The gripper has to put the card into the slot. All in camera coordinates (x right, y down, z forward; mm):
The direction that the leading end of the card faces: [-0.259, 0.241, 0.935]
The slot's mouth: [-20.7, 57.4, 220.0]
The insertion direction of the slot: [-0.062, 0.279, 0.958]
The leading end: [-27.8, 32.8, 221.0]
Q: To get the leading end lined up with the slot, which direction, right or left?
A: Right

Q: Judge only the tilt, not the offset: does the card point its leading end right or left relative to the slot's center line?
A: Left

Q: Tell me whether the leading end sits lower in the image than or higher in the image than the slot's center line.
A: Higher

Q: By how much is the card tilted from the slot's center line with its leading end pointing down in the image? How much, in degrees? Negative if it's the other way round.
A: -2
